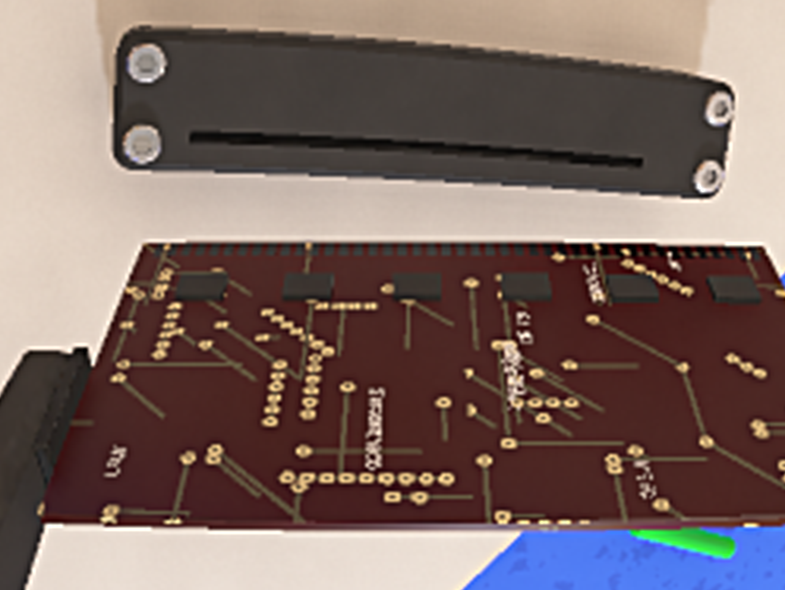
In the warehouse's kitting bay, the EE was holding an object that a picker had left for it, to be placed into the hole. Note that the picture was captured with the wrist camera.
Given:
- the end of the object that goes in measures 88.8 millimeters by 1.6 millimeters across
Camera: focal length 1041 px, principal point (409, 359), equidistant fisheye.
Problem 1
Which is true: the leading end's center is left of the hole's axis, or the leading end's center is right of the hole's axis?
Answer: Left
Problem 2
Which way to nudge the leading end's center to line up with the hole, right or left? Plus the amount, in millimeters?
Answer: Right, 10 mm
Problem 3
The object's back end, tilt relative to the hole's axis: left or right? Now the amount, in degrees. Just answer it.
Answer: Left, 14°
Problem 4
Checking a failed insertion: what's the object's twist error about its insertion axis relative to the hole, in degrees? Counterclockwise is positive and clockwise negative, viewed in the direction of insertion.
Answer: 8°
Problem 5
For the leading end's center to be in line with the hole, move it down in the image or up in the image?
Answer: Up
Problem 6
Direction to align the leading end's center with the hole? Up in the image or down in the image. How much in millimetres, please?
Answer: Up, 4 mm
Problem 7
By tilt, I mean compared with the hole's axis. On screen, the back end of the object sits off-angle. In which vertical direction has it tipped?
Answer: Down
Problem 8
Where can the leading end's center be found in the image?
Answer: (457, 245)
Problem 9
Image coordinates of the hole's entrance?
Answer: (430, 147)
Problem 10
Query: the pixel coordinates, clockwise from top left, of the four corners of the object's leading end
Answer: (158, 241), (749, 245), (747, 254), (159, 251)
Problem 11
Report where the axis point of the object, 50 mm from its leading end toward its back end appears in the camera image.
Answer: (472, 500)
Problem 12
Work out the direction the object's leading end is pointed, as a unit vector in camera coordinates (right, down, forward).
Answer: [0.01, -0.60, 0.80]
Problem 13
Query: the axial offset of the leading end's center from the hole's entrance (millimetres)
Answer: 52 mm
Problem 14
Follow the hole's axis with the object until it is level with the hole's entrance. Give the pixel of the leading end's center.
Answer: (376, 173)
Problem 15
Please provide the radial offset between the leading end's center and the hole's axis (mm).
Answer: 11 mm
